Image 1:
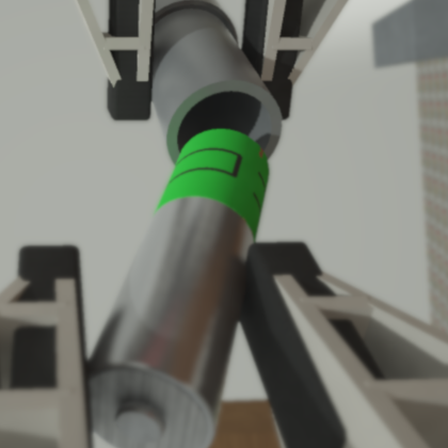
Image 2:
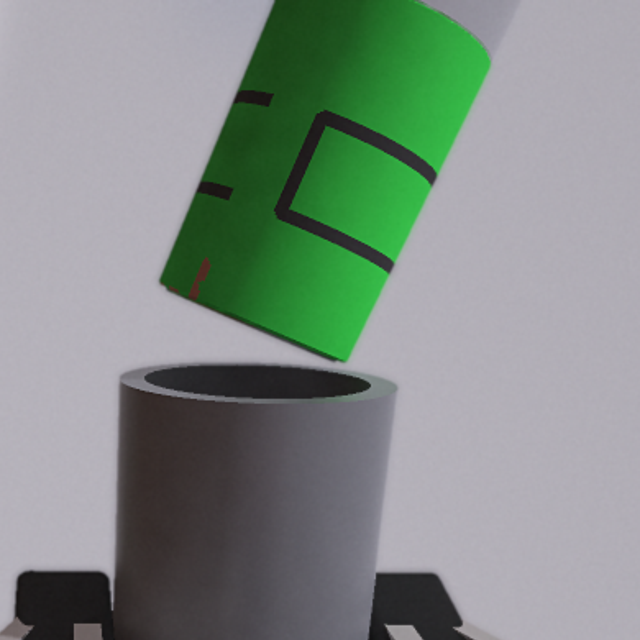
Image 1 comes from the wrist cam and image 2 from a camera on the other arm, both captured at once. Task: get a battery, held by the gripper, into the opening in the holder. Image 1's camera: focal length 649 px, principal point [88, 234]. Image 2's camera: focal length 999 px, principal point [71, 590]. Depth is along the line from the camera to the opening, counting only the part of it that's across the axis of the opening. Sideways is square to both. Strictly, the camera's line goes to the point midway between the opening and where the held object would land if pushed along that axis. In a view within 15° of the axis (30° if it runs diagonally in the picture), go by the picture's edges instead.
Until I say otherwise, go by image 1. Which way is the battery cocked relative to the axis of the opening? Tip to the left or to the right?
Right
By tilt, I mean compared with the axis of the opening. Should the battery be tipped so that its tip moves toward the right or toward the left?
Its tip should move toward the left.
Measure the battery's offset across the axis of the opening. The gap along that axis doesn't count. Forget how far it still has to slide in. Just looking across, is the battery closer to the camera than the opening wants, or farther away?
farther away
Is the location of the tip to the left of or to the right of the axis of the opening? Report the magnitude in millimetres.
Left, 2.3 mm
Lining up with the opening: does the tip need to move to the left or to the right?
Right
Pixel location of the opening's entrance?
[224, 135]
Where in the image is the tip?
[223, 169]
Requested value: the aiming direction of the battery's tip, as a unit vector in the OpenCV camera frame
[0.32, -0.57, 0.76]
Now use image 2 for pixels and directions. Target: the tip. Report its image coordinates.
[249, 326]
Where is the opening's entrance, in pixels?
[255, 380]
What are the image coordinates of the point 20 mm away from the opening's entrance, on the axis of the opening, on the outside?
[280, 41]
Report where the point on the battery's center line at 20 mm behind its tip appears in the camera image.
[384, 25]
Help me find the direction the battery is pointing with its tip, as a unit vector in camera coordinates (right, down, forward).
[-0.37, 0.87, 0.31]
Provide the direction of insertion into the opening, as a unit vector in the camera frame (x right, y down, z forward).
[-0.01, 0.94, 0.35]
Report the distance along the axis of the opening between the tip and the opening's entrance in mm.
3.0 mm
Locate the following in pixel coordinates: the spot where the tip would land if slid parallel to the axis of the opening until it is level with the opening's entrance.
[246, 370]
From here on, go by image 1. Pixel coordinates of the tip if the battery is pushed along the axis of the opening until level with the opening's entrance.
[219, 159]
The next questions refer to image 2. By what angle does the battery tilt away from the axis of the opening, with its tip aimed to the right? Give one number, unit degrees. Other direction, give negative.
-21
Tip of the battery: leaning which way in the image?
Left
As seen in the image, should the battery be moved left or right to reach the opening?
Right
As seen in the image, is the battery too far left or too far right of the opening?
Too far left
